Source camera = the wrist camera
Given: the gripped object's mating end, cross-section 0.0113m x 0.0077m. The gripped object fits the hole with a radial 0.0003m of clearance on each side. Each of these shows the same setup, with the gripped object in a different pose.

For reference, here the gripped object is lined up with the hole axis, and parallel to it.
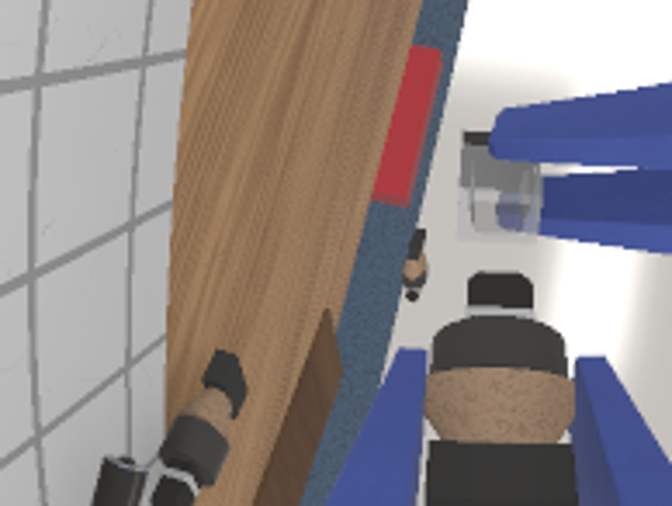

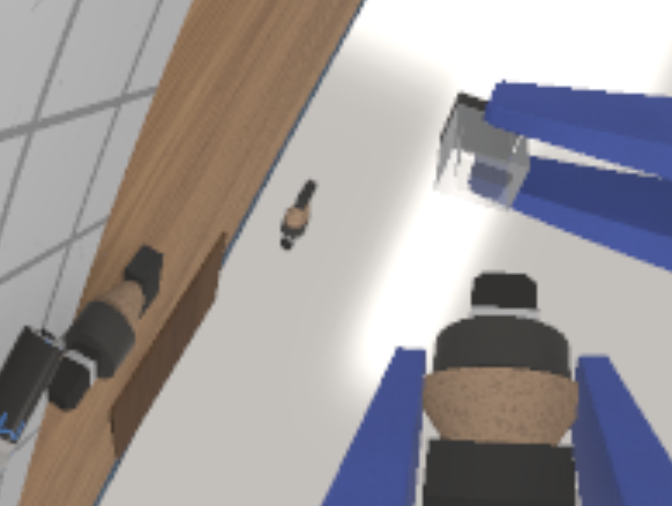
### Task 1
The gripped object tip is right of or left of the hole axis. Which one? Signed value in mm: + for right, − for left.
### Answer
4.4
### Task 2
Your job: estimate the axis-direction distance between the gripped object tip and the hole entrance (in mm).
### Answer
29.9

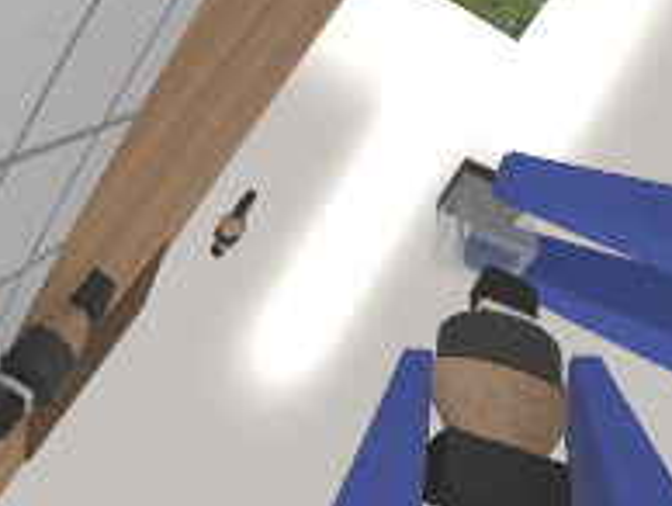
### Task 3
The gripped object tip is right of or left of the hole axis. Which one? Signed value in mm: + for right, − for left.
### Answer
2.9
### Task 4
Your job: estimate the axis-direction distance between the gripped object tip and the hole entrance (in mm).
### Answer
12.0
